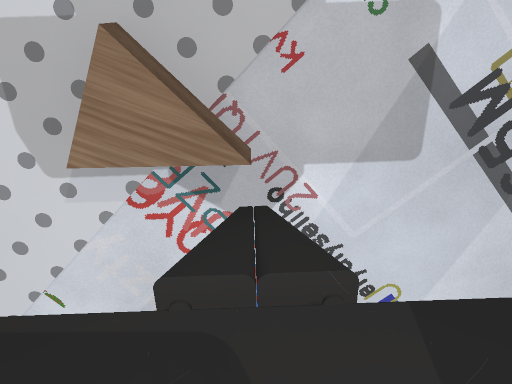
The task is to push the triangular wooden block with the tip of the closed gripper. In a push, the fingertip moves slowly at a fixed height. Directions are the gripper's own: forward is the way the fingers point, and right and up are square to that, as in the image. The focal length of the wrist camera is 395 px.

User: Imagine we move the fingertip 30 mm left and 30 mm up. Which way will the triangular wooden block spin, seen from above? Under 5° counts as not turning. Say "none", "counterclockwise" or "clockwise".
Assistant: none

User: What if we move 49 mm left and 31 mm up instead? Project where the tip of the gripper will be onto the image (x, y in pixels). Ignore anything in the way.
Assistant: (106, 153)

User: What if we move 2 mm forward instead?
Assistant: (254, 223)

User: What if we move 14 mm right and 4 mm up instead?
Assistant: (291, 214)
